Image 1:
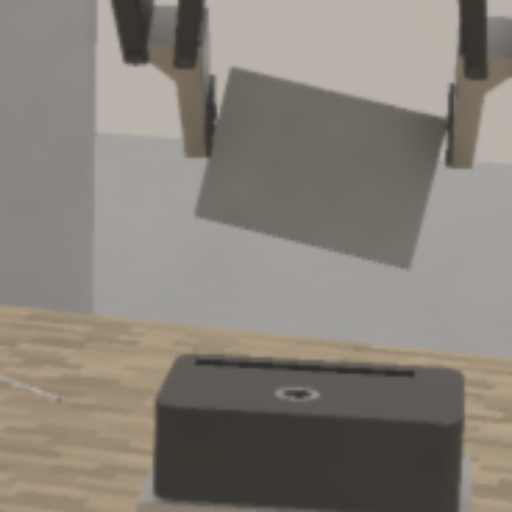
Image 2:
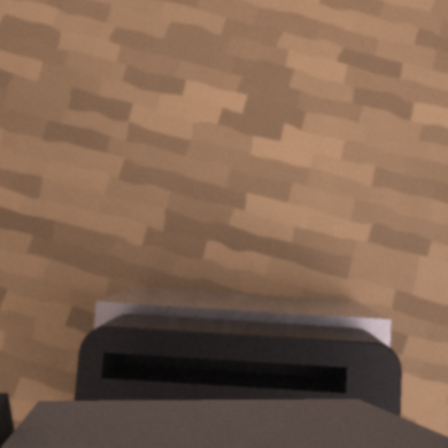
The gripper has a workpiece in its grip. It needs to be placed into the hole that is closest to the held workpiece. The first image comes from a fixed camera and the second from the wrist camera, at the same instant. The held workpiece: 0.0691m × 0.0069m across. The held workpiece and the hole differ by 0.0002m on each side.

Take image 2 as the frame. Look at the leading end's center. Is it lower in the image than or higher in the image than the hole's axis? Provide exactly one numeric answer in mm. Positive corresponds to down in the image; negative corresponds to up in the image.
+0.4
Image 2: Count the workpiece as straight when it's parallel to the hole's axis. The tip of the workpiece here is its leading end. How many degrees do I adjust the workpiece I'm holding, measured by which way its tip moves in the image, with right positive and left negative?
12°
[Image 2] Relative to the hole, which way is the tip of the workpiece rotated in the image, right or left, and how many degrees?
Left, 12 degrees
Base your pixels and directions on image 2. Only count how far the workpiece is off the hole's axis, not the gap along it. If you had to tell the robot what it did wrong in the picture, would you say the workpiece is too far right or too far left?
I'd say it's too far left.
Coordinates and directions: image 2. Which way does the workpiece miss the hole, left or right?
left
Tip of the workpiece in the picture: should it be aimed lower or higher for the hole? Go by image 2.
higher
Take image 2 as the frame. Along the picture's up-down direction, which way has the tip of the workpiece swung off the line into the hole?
Downward
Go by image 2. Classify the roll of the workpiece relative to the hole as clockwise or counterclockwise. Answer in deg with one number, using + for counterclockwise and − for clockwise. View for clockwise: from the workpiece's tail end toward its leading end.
+1
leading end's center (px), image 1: [301, 241]
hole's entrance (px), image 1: [304, 368]
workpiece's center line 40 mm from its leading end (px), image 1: [332, 118]
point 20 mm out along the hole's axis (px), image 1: [306, 307]
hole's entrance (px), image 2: [224, 372]
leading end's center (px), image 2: [206, 416]
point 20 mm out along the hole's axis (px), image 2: [221, 390]
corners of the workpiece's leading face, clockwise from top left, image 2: [38, 400], [357, 399], [358, 431], [35, 437]
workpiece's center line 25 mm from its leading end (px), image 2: [226, 444]
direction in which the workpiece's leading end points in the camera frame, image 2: [-0.22, 0.21, 0.95]
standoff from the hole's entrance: 41.2 mm
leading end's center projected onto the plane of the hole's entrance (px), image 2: [216, 374]
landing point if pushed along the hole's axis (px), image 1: [297, 368]
